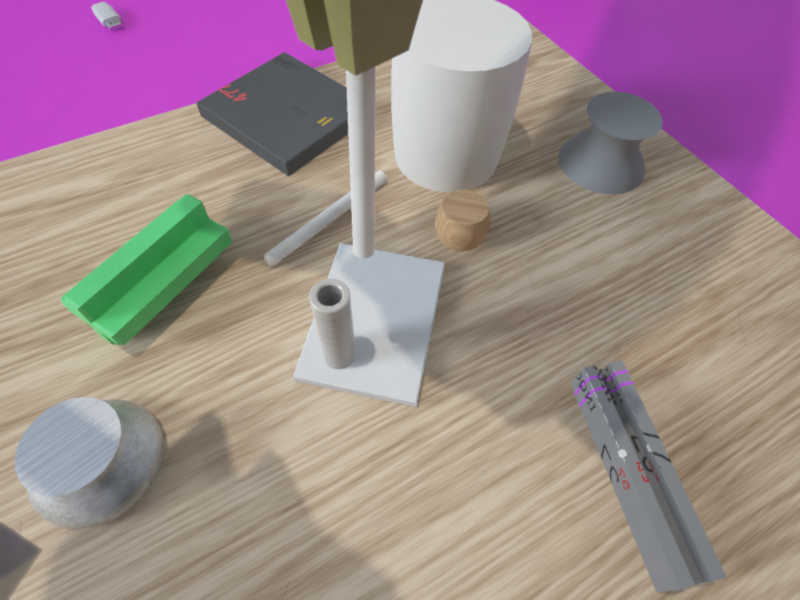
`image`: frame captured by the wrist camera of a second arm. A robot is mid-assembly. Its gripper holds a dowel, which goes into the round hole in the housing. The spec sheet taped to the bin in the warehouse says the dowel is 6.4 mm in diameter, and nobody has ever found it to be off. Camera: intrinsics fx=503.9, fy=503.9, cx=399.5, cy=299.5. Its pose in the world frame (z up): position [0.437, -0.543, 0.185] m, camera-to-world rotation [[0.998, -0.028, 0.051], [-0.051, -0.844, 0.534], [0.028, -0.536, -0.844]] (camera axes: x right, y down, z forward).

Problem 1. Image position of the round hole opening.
[329, 294]

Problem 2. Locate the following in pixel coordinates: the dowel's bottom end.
[363, 252]

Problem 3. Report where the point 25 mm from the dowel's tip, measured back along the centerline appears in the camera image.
[362, 186]

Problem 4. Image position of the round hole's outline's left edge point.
[317, 296]

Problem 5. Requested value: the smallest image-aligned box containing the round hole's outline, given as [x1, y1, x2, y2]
[317, 284, 342, 305]

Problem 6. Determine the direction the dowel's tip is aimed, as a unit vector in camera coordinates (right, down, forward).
[-0.04, 0.64, 0.77]

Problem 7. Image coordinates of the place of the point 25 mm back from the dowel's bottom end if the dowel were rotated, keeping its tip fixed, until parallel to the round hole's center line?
[360, 194]

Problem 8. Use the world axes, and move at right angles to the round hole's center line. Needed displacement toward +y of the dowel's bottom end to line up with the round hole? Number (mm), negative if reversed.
-5.4

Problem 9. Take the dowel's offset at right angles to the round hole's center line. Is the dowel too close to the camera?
No.

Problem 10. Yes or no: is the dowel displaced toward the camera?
No

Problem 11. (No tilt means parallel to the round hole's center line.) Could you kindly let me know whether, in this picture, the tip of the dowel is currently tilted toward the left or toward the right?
The tip is tilted toward the left.

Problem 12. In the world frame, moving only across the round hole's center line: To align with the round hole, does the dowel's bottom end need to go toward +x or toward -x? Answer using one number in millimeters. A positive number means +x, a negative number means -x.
-11.5

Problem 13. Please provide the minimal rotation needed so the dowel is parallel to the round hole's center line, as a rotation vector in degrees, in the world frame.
[7, -1, 0]

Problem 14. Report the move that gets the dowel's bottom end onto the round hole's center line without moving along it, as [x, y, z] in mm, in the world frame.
[-11.5, -5.4, 0.0]

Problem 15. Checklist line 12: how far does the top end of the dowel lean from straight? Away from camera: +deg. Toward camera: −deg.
7°

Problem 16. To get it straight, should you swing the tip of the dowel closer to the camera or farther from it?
farther
